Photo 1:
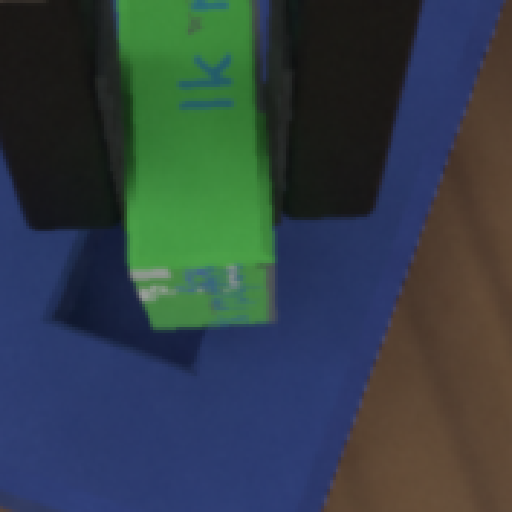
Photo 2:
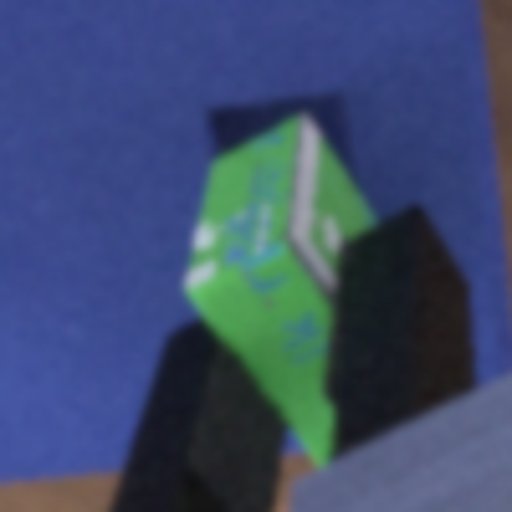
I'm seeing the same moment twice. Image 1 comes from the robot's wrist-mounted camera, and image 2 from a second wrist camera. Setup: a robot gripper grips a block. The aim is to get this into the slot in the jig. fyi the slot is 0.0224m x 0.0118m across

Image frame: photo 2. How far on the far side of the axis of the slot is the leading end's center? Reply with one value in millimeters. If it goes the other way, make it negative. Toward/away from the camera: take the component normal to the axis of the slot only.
-2
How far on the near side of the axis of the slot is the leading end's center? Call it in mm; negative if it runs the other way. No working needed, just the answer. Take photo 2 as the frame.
2
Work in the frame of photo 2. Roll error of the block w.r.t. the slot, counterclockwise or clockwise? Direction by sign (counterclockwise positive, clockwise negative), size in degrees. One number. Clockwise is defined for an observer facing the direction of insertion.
23
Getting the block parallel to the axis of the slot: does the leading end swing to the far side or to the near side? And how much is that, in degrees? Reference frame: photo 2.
far side, 8°
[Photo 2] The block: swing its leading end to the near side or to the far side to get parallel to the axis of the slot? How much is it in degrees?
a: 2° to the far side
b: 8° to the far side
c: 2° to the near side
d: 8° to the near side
b
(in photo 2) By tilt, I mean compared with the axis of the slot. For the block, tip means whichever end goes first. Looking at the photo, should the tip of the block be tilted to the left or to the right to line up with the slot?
To the right.
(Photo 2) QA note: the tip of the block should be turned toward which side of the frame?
Right
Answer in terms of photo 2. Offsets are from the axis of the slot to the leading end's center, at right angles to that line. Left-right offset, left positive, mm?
-2 mm
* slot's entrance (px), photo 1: (171, 217)
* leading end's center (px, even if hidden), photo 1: (208, 202)
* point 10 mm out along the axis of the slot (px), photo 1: (168, 168)
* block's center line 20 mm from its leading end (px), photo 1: (196, 128)
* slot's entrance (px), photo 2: (292, 220)
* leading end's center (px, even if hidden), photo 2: (319, 220)
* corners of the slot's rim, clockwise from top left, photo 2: (209, 112), (339, 97), (371, 322), (248, 335)
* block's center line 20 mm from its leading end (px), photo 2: (309, 344)
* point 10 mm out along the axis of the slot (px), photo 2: (282, 261)
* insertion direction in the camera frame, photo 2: [0.00, -0.34, 0.94]
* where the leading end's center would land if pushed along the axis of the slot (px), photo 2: (321, 207)
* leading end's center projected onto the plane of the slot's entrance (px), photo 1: (208, 219)
